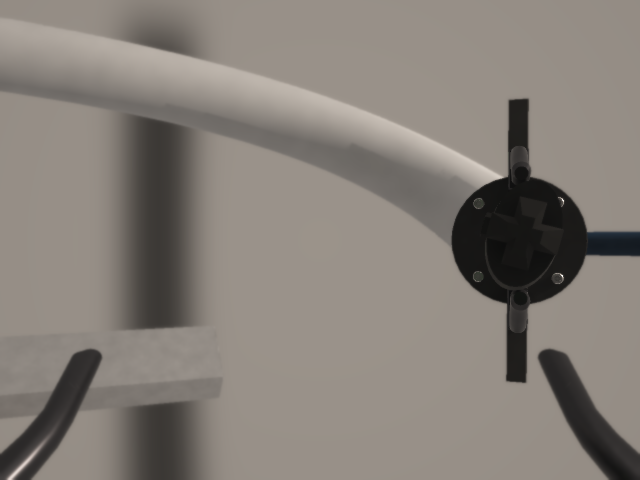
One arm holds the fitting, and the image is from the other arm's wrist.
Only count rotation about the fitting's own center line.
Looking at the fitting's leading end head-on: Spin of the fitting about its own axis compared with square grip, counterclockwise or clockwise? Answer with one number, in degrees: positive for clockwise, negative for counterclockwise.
+15
